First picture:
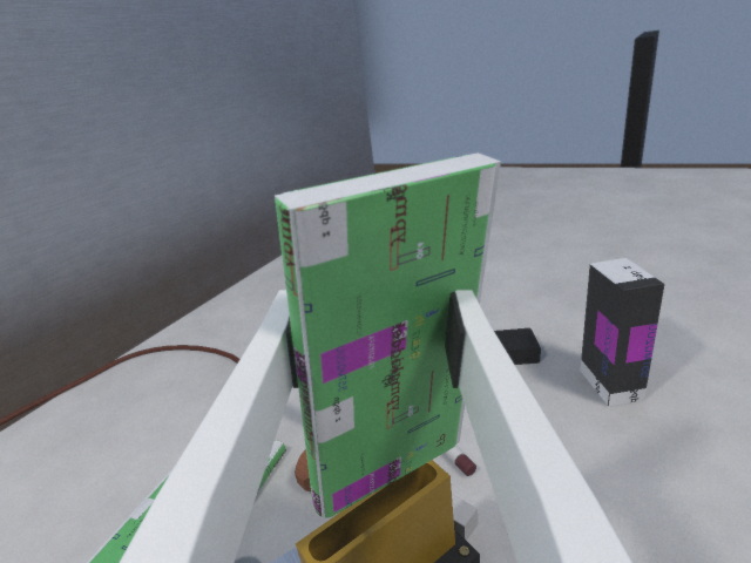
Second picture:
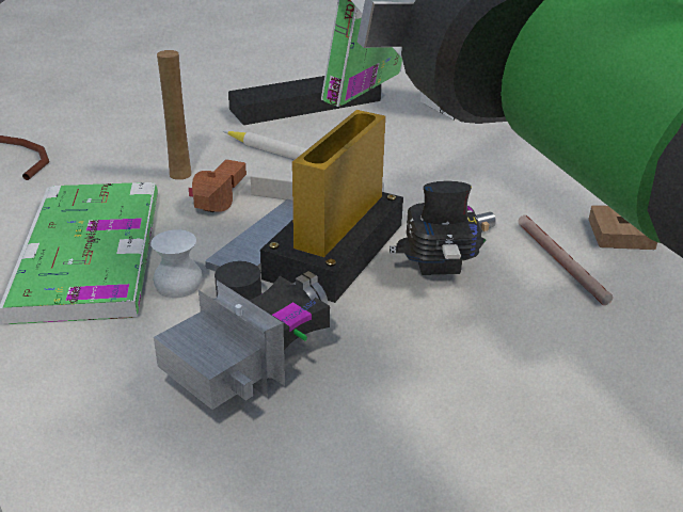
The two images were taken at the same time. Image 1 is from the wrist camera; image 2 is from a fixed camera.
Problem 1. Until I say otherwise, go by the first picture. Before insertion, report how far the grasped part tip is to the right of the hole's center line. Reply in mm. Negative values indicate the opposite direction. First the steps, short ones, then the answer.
Tip at (389, 469), hole at (376, 507)
Gap along the axis ≈ 29.3 mm
Pushed straight in, it lands at (396, 516)
Its miss has a component of 18.2 px right
Scale that way ≈ 2.24 px/mm
Offset = 18.2 / 2.24 = 8.1 mm
Answer: 8.1

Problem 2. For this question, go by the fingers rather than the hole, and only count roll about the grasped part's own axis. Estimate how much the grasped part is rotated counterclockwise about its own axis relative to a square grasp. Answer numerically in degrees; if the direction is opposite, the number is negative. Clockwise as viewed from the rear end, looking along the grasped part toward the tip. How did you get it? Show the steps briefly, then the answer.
Across its tip, its midline runs from (315, 509) to (451, 435)
Square in the fingers, that would run from (308, 469) to (469, 469)
So it's rolled about 32° counterclockwise
Answer: 32

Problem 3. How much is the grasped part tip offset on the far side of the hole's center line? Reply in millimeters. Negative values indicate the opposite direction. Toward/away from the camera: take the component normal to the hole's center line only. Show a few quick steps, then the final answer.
The first picture: tip at (389, 469), hole at (376, 507)
The second picture: tip at (362, 85), hole at (341, 137)
Let g be the gap along the axis, d the offset away from the first picture's camera, and s the offset to the right in the first picture
s ≈ 8.1 mm
In the first picture it looks 12.7 mm out along the axis: 0.61 g + 0.79 d - 0.02 s = 12.7
In the second picture it looks 26.3 mm out along the axis: 0.9 g + 0.35 d + 0.25 s = 26.3
Solving: g = 29.5 mm, d = -6.5 mm
Answer: -6.5

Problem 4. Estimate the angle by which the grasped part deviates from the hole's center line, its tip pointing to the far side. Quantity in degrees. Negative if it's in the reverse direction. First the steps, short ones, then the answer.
Tip at (389, 469)
50 mm back along its center line: (391, 381)
If it were straight, that would be at (373, 373)
The difference has a component of 9.8 px to the near side
At about 1.76 px/mm, that's 9.8 / 1.76 = 5.6 mm
Its rear end leans asin(5.6 / 50) = 6° that way, so its tip points to the far side
Answer: 6

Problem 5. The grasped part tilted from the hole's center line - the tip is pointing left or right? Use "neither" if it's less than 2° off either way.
Left

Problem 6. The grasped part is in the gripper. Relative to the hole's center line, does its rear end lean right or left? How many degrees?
Right, 6°

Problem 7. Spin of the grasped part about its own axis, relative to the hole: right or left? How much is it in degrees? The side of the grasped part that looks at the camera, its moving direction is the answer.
Left, 4°

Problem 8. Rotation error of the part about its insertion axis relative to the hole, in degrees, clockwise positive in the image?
+4

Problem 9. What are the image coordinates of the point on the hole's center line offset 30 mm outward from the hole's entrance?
(367, 460)

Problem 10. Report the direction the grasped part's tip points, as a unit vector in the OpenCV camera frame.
[0.00, 0.85, 0.53]

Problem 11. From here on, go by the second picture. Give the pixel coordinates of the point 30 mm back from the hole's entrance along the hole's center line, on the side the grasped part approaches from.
(342, 83)

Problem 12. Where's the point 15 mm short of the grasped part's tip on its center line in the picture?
(368, 57)

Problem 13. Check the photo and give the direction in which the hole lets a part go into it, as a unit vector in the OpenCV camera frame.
[-0.02, 0.83, 0.55]

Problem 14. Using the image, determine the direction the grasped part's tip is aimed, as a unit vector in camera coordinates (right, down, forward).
[-0.17, 0.81, 0.57]

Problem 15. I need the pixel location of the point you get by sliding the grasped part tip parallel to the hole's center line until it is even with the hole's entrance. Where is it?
(361, 137)
